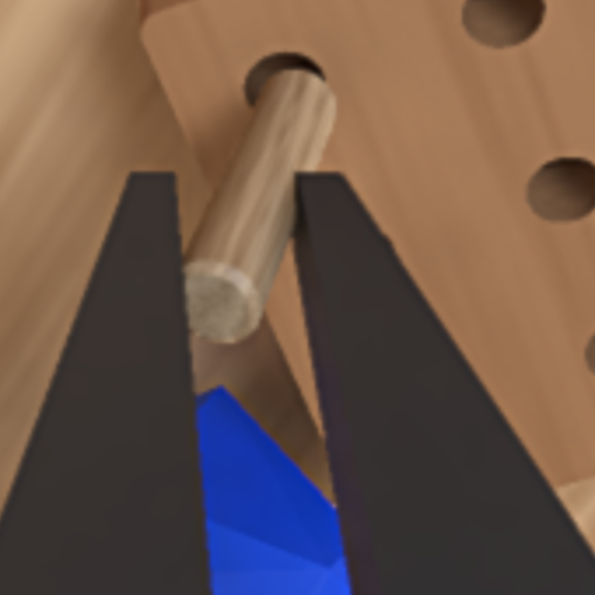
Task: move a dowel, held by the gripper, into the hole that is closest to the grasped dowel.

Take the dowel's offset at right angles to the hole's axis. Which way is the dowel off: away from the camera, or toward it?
away
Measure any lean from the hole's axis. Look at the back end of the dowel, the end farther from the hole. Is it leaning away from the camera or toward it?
Toward it
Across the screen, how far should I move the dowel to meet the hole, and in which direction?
1.2 mm to the left
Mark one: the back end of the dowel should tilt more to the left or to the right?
right
